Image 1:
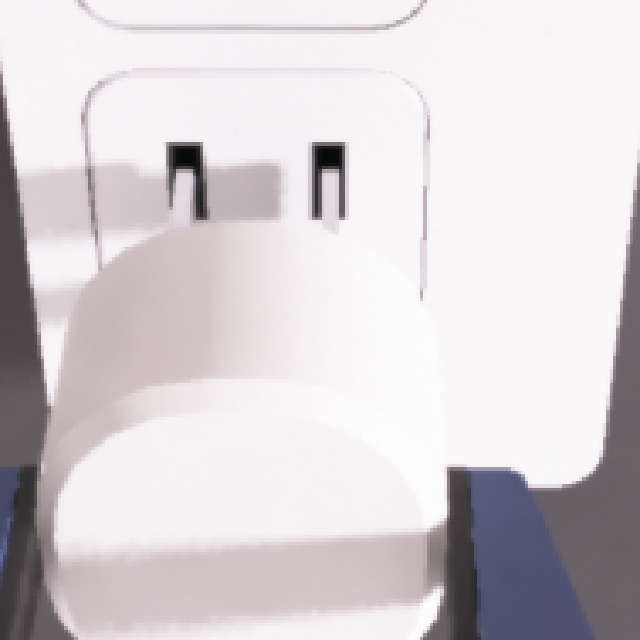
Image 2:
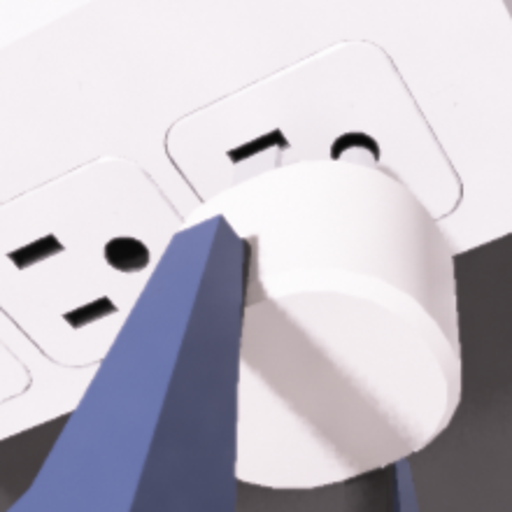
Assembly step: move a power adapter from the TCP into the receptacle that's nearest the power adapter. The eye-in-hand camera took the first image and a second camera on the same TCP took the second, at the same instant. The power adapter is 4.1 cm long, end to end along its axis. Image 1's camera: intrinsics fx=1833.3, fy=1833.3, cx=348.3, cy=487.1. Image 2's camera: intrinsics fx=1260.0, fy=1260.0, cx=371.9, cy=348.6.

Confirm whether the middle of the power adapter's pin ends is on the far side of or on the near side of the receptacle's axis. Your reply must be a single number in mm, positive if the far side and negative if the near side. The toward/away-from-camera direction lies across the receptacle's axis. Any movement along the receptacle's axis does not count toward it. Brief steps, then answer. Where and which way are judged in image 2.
Image 2: tip at [317, 178], receptacle at [316, 170]
Image 1: tip at [260, 247], receptacle at [259, 230]
Let g be the gap along the axis, d the offset away from image 2's camera, and s the offset to the right in image 2
s ≈ 0.2 mm
In image 2 it looks 1.0 mm out along the axis: 0.56 g + 0.83 d = 1.0
In image 1 it looks 1.6 mm out along the axis: 0.57 g - 0.38 d + 0.73 s = 1.6
Solving: g = 2.3 mm, d = -0.4 mm
Final answer: -0.4
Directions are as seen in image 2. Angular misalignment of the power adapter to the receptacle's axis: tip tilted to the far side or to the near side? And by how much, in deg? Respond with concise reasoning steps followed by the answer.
Tip at [317, 178]
30 mm back along its center line: [308, 328]
If it were straight, that would be at [309, 329]
The difference has a component of 0.2 px to the near side
At about 6.59 px/mm, that's 0.2 / 6.59 = 0.0 mm
Its tail end leans asin(0.0 / 30) = 0° that way
Final answer: 0°
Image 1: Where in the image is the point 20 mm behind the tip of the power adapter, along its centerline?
[252, 387]
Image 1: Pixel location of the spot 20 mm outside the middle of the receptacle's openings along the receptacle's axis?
[251, 367]
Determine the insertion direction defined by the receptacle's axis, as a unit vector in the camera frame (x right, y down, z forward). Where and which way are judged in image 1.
[0.00, -0.67, 0.74]
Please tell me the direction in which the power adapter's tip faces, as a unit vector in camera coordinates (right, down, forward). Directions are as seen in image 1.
[0.00, -0.67, 0.74]
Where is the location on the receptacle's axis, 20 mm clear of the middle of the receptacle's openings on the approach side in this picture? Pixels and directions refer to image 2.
[310, 264]
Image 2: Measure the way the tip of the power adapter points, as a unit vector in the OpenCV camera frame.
[0.00, -0.67, 0.74]
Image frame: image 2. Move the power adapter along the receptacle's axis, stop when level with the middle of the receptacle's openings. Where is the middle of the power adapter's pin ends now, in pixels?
[318, 168]
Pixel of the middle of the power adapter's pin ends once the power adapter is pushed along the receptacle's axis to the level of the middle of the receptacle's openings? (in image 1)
[261, 233]
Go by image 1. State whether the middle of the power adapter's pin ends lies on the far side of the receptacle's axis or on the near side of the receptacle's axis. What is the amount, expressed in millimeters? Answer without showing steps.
0.3 mm to the far side
